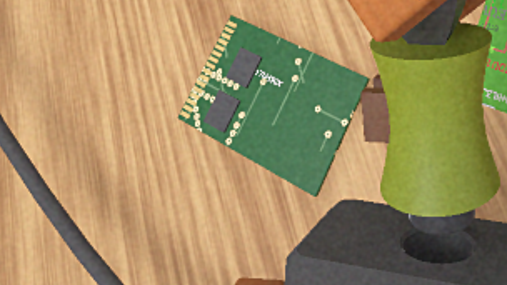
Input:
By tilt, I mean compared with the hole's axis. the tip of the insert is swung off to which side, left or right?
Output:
right
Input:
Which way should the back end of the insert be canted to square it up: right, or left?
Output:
It should be canted right.
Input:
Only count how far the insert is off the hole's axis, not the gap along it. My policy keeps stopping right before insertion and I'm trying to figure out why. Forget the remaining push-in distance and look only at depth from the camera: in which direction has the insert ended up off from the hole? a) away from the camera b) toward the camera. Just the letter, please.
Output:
a
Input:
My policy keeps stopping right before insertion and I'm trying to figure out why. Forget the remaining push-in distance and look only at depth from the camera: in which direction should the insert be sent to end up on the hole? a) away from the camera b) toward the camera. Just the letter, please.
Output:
b
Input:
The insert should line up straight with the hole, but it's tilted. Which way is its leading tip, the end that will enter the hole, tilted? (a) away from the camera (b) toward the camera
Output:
a
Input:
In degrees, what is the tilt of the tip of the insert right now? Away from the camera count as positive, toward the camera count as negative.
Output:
+6.9°
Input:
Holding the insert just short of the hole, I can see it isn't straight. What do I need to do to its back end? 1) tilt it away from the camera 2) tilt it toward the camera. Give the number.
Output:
1
